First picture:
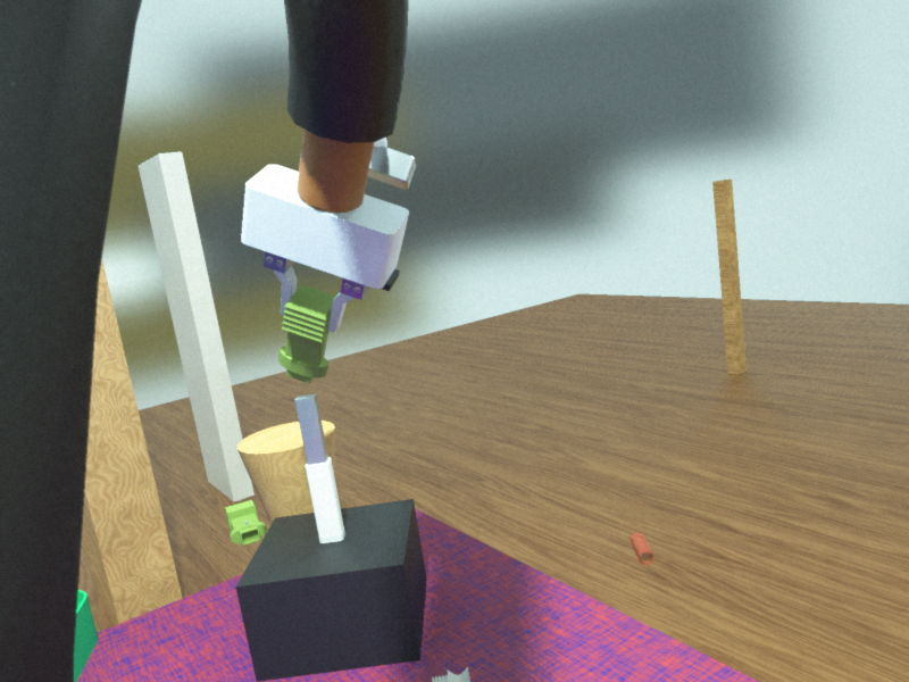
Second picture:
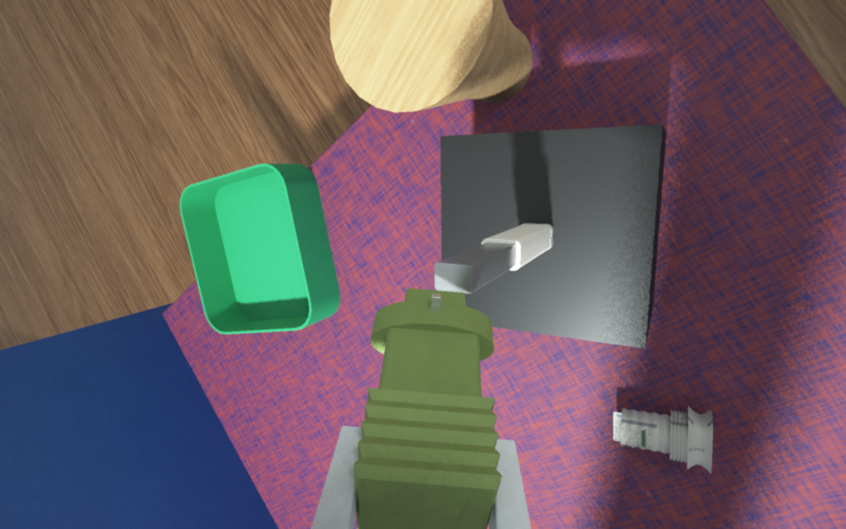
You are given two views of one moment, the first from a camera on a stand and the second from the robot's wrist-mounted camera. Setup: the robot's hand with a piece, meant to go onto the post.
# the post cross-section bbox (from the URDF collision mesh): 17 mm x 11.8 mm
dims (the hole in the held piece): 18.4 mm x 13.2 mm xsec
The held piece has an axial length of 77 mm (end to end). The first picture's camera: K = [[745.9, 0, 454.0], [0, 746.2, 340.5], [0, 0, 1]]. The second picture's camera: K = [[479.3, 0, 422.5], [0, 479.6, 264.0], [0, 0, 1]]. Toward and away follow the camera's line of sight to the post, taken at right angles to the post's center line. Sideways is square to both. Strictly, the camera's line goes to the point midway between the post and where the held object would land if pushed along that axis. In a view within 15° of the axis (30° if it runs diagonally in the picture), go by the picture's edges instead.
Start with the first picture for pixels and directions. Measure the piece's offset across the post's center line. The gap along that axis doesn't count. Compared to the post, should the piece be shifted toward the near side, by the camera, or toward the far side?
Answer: Toward the far side, 6 mm.
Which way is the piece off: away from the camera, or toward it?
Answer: toward
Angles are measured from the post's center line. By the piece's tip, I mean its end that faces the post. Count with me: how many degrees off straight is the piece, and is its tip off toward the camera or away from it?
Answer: 31 degrees, away from the camera.
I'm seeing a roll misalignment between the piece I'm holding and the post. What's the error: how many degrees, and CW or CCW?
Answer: 11° CW
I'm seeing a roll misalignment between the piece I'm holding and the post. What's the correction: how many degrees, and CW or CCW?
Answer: 11° CCW
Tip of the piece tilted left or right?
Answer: Left
